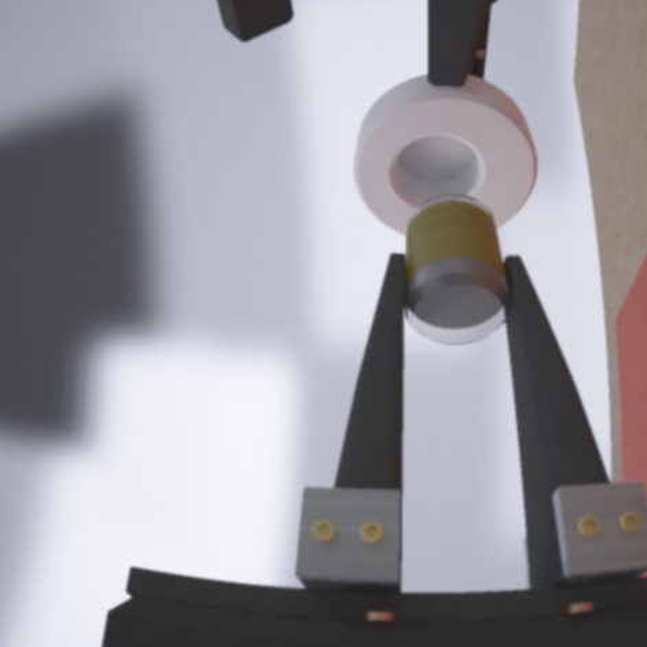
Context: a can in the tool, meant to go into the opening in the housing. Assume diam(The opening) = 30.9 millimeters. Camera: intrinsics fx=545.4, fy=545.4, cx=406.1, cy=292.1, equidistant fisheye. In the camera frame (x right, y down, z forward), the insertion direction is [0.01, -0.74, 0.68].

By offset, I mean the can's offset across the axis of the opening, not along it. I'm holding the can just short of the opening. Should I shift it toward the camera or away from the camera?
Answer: I should shift it away from the camera.

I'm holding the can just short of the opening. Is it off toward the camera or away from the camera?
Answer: It's off toward the camera.

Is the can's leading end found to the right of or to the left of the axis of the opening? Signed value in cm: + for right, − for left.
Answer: 0.3

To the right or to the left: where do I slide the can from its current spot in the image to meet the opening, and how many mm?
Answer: To the left, 3 mm

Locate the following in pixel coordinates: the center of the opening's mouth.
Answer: (437, 174)

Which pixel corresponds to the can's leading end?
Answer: (450, 226)

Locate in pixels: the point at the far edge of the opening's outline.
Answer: (440, 207)

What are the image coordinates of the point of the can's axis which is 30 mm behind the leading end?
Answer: (456, 299)

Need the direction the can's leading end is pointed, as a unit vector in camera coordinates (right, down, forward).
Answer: [0.00, -0.72, 0.69]

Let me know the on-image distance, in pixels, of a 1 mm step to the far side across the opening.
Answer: 2.3

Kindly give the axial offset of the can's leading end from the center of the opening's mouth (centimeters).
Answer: 3.7 cm

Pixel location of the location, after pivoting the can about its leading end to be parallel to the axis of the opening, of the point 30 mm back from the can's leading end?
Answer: (456, 300)

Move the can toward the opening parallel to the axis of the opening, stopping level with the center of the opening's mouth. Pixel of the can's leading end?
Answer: (444, 159)

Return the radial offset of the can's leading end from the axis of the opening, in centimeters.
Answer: 0.7 cm
